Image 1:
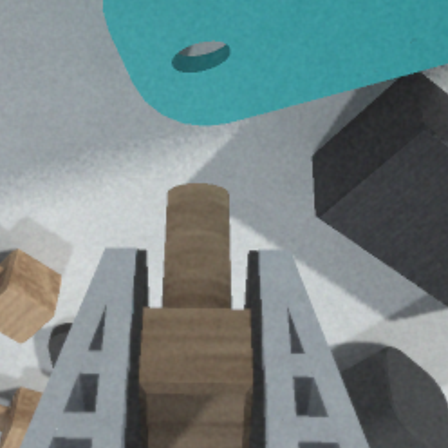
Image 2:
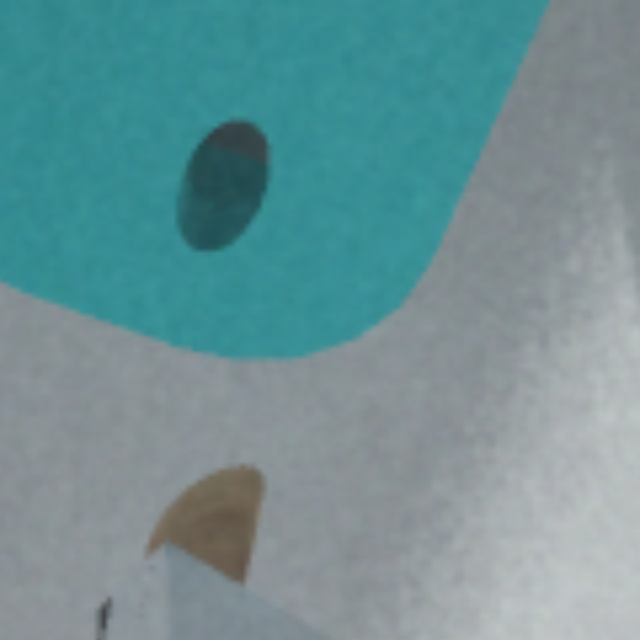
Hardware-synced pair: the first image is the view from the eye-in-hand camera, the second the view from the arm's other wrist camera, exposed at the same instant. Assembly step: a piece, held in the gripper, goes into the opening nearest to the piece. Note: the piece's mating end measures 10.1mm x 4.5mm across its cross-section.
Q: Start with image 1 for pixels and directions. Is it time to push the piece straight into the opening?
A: No. Tilt the piece's tail end 2.3° left, pivoting on its tip. Turn it 20.4° counterclockwise, as seen from its tail end. Move the piece 1.5 mm left and 4.1 mm toward the camera. Then guide it straight in.
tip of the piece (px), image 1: [198, 194]
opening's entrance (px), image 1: [201, 57]
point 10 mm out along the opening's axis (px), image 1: [198, 86]
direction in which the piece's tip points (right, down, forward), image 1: [0.03, -0.65, 0.76]
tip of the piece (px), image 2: [206, 518]
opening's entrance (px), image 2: [222, 187]
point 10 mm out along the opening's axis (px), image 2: [201, 264]
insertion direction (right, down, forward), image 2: [0.14, -0.58, 0.80]
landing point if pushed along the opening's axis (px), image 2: [279, 210]
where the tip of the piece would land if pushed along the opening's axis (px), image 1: [207, 76]
